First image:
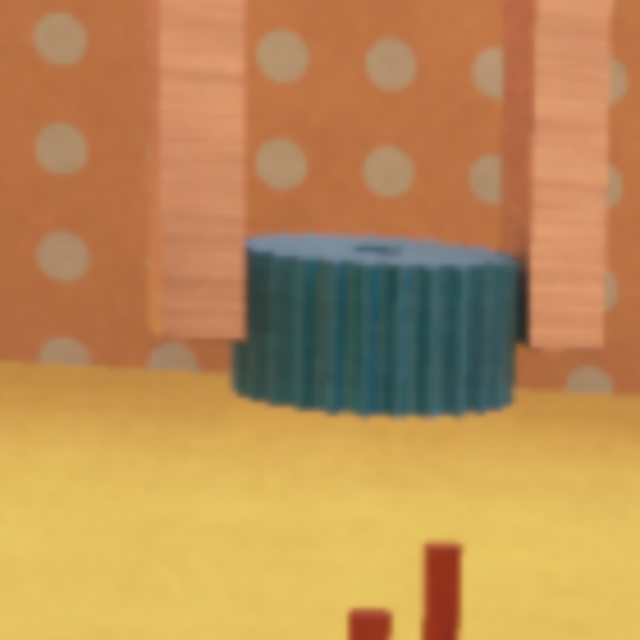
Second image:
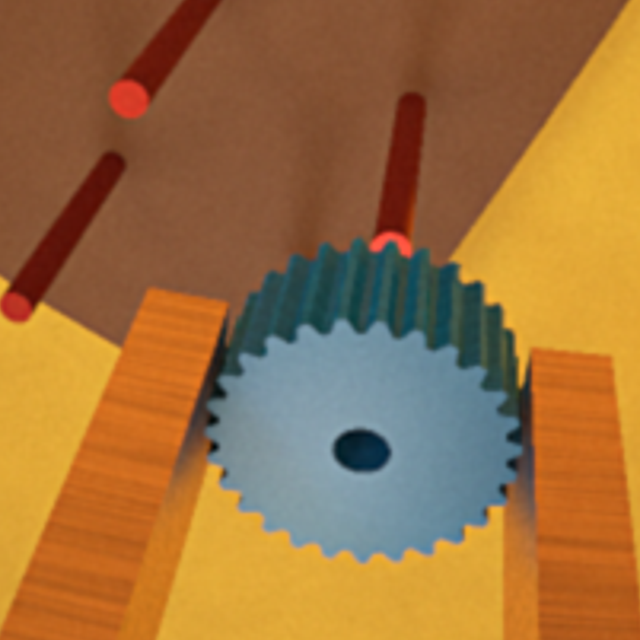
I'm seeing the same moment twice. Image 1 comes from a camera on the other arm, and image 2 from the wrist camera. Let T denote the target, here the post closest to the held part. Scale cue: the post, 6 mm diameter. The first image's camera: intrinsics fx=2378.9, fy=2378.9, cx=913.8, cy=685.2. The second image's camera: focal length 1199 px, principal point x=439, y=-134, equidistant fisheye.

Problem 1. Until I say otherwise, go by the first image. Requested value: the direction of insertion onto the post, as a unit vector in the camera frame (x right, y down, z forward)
[-0.08, 0.96, 0.26]

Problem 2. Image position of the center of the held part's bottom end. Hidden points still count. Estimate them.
x=374, y=395

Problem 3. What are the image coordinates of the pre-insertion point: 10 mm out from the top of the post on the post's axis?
x=371, y=540

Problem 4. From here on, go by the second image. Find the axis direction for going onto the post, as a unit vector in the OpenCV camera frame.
[0.03, -0.18, 0.98]

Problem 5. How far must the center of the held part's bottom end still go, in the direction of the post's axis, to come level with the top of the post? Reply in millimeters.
29.5 mm

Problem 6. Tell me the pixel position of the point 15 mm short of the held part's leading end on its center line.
x=364, y=430

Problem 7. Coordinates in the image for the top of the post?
x=391, y=250

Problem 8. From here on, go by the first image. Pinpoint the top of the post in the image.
x=370, y=612

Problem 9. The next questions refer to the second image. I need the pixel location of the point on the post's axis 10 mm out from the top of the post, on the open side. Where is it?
x=386, y=283

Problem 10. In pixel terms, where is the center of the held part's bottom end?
x=374, y=361

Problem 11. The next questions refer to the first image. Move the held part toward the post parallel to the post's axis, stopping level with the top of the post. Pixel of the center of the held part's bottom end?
x=370, y=611

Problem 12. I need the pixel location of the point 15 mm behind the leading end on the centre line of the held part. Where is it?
x=377, y=280

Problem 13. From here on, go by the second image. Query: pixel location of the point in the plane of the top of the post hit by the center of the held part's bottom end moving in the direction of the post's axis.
x=390, y=251
